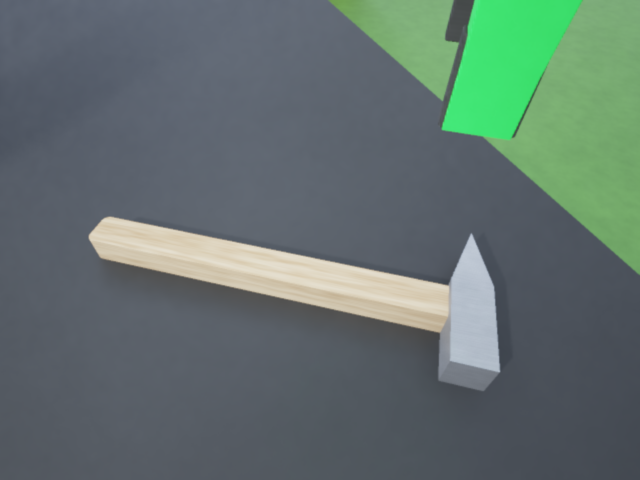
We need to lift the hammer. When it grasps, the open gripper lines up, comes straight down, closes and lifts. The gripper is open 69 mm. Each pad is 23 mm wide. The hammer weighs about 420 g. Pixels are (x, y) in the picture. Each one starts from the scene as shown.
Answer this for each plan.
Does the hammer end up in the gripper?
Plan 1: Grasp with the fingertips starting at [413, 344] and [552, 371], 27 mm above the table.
No
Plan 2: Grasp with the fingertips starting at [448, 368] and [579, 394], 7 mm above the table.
No
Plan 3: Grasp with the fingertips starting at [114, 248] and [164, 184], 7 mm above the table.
No
